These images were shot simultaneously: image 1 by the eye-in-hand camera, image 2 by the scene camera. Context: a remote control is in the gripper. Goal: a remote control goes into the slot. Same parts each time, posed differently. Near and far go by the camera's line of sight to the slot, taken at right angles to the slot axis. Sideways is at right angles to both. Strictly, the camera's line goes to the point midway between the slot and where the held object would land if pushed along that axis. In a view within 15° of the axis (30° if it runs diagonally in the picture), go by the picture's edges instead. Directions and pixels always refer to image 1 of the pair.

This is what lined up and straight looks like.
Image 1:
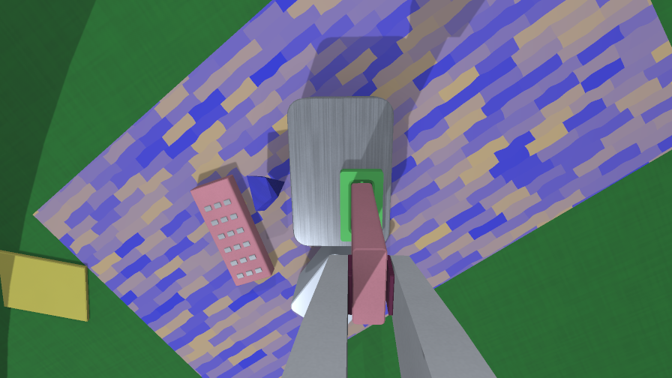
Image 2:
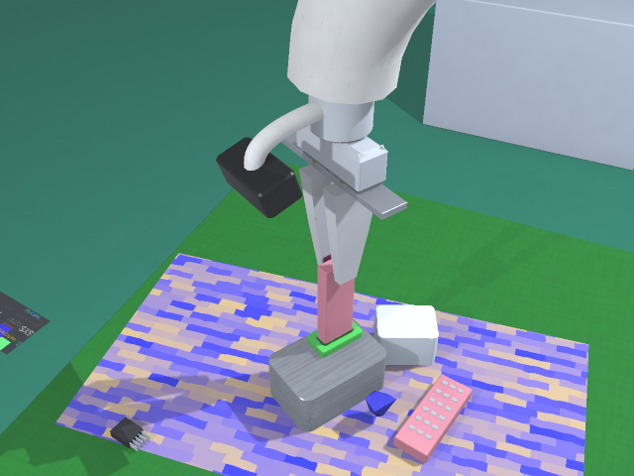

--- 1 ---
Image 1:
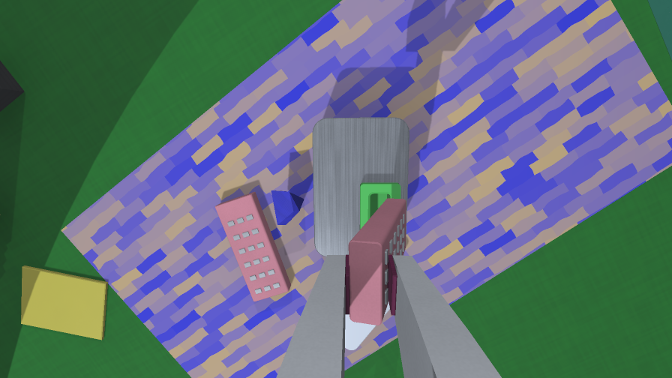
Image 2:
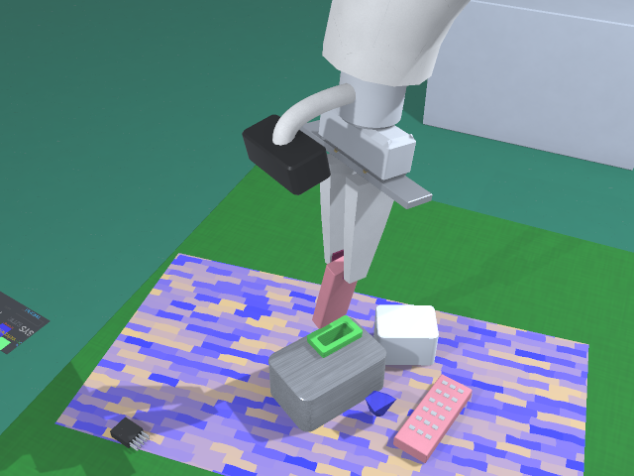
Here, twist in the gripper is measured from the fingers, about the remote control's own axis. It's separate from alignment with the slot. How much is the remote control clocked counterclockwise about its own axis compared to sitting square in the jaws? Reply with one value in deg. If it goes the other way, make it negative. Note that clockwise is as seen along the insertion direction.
1

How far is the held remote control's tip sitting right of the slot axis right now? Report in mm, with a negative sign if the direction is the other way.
7.6

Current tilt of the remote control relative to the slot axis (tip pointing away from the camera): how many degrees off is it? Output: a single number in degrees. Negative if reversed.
7

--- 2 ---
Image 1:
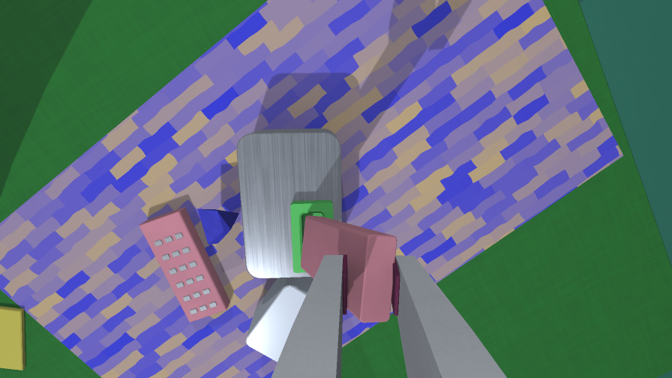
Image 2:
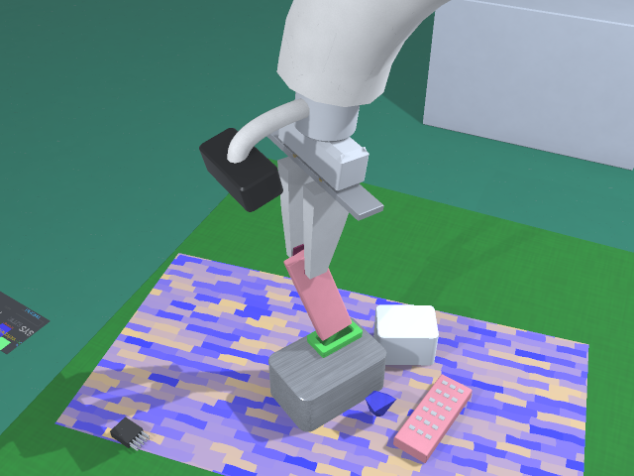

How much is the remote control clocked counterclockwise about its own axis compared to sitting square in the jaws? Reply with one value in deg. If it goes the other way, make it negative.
-6

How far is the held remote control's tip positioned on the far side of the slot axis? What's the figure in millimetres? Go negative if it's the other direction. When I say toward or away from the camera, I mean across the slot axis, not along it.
0.0

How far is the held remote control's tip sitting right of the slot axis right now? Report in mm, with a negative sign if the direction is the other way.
0.0

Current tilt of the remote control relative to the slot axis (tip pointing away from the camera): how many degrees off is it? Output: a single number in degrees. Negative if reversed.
14

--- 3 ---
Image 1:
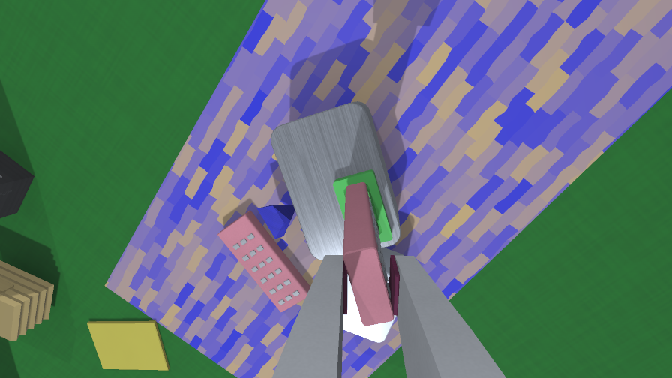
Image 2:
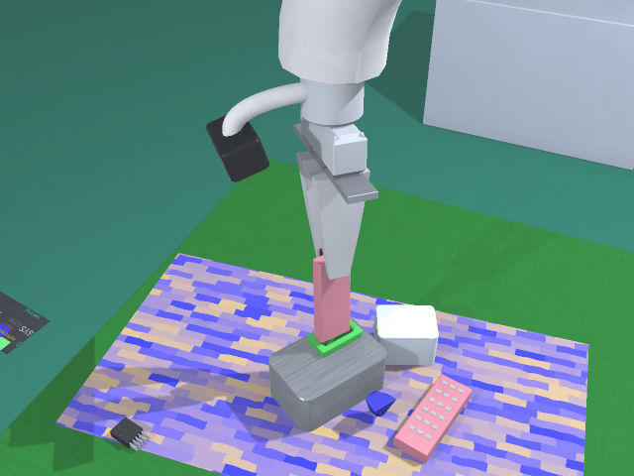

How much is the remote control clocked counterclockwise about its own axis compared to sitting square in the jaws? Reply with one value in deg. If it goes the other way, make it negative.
14

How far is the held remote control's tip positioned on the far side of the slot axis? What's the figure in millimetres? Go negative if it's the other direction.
-2.8

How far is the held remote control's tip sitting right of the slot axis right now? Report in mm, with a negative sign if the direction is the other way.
-1.3

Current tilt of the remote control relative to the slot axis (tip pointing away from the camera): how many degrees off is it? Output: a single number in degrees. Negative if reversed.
0

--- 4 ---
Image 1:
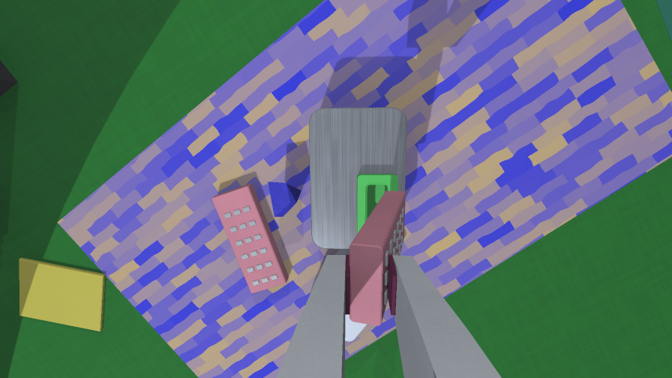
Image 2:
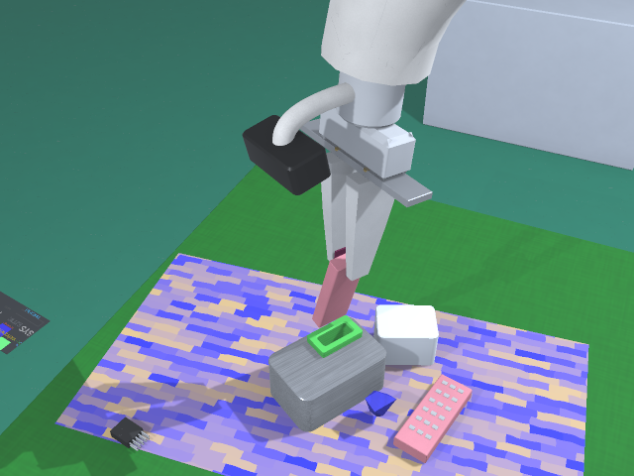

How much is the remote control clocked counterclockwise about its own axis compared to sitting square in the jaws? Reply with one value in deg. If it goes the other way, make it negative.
0

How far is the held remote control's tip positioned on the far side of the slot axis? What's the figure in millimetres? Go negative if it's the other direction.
3.6

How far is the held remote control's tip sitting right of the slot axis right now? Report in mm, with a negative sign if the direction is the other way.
8.4

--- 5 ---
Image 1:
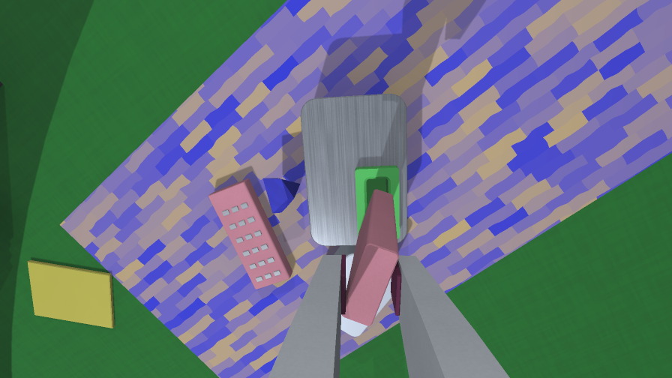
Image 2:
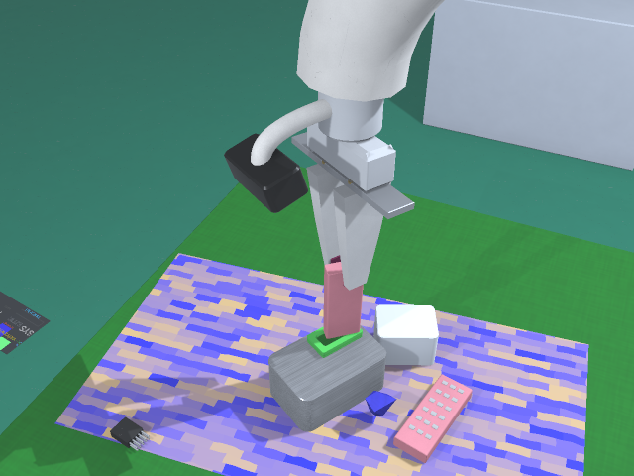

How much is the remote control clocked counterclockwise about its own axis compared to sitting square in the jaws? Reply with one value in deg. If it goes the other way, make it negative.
-18

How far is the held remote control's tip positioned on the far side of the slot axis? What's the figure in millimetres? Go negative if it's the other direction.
6.1

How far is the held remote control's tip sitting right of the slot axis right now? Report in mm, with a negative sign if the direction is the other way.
-2.2

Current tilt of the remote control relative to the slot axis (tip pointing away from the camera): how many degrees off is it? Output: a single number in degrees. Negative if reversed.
3
